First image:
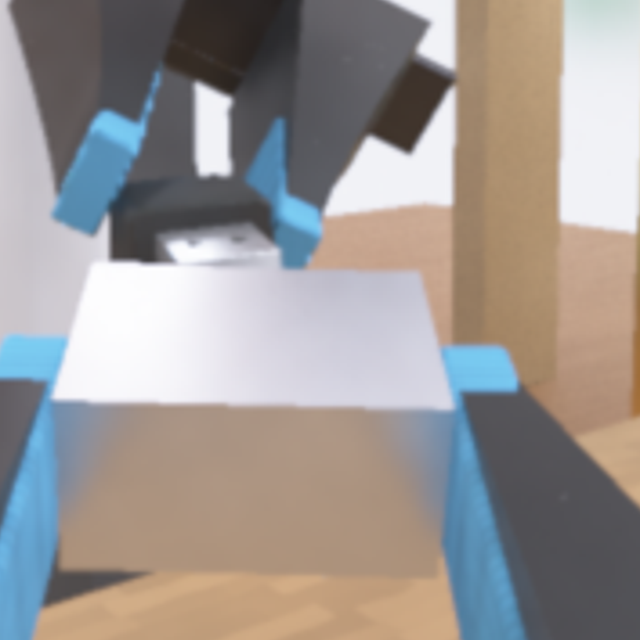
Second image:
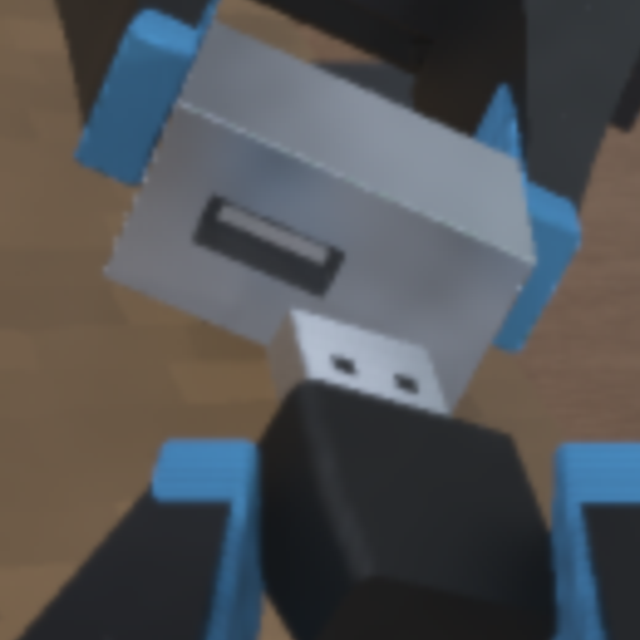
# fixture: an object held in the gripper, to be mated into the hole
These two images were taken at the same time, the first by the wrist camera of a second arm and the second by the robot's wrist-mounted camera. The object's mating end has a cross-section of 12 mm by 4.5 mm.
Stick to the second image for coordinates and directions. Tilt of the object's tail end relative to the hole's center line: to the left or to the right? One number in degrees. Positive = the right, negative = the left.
14.5

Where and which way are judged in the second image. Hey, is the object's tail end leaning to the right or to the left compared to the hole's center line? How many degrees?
14.5° right

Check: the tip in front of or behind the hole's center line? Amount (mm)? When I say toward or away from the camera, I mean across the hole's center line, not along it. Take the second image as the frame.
2 mm behind

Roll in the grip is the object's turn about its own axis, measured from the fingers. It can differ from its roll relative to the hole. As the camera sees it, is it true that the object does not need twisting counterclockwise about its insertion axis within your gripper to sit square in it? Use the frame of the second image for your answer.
No

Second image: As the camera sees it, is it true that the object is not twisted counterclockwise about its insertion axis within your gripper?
Yes

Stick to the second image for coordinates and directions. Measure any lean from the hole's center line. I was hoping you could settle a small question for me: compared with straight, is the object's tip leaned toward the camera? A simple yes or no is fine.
Yes

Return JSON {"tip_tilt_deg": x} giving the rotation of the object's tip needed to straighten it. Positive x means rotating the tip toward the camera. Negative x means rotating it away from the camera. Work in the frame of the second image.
{"tip_tilt_deg": -12.2}

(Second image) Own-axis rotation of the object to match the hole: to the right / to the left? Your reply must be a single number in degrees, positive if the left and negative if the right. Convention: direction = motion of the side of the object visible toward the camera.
2.2
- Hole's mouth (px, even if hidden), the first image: [299, 342]
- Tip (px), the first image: [231, 275]
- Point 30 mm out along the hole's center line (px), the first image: [294, 227]
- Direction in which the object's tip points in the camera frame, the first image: [0.28, 0.26, -0.92]
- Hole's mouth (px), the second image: [268, 247]
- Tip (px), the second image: [346, 349]
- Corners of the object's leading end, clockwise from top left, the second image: [290, 305], [427, 347], [399, 390], [263, 350]
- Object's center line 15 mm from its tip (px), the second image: [387, 483]
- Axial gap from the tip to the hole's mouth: 14 mm
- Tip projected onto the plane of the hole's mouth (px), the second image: [352, 276]
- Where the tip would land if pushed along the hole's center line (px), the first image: [226, 335]
